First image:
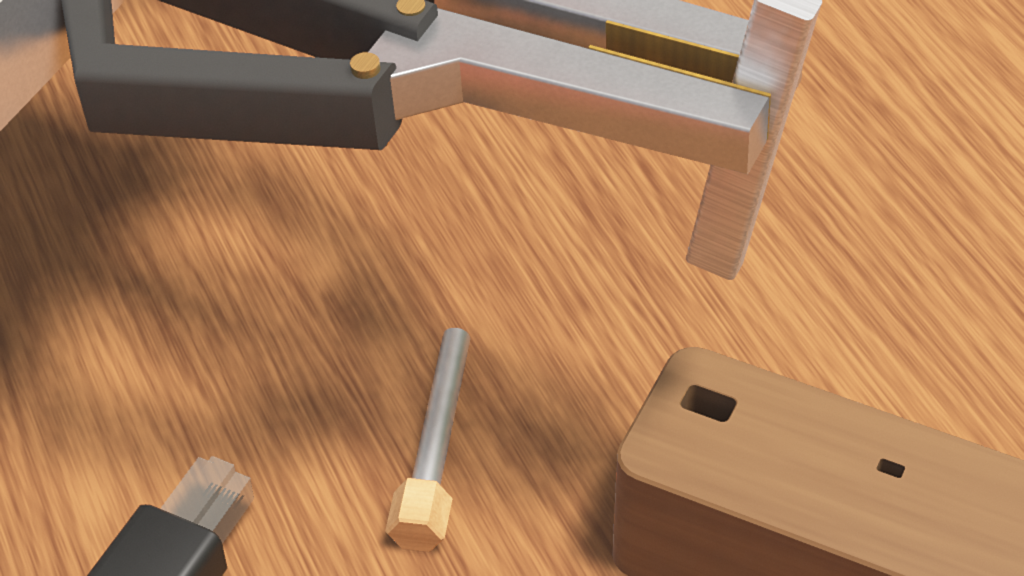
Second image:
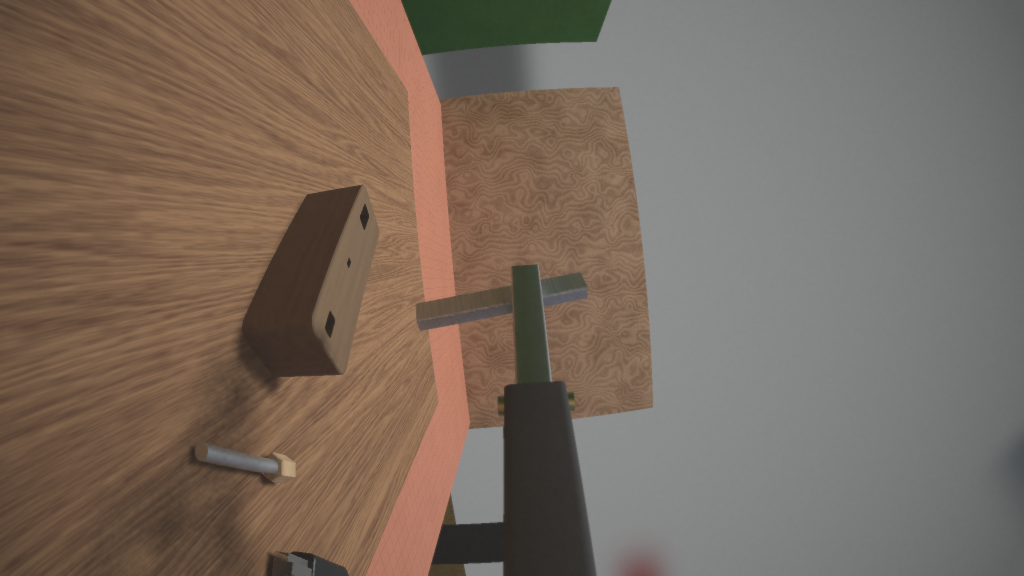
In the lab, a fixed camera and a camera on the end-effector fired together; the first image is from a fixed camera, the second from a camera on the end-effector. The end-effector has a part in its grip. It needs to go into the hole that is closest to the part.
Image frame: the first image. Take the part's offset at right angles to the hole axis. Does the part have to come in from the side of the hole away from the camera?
Yes

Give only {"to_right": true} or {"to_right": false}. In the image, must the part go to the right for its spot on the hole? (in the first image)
{"to_right": true}

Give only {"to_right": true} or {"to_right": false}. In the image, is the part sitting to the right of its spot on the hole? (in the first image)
{"to_right": false}

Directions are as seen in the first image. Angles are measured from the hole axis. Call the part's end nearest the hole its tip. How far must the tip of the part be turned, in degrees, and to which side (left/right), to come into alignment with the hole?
7 degrees, right

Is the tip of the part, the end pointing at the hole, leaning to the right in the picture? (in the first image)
No
